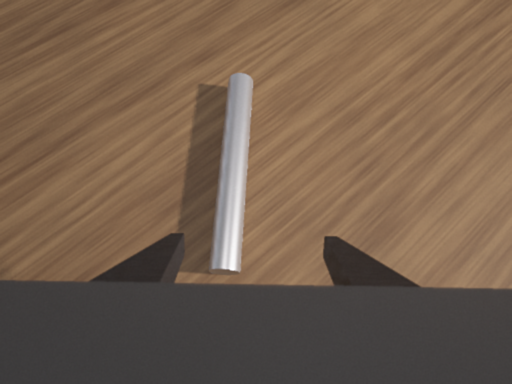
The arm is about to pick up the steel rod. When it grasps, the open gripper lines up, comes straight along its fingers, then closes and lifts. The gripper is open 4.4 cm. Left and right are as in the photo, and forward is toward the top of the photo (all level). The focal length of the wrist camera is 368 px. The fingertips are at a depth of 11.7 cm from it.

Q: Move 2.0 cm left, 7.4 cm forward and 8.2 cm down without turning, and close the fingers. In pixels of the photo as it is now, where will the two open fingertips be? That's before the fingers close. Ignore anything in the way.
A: (181, 161) and (254, 163)

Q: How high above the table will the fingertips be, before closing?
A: 0.7 cm

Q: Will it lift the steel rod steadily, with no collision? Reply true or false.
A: true

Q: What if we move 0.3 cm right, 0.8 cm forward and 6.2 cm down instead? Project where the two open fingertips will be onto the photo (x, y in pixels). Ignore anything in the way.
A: (212, 263) and (303, 265)

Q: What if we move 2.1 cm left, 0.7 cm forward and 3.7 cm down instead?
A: (148, 252) and (254, 254)

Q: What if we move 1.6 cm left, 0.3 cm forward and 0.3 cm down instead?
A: (136, 237) and (271, 240)
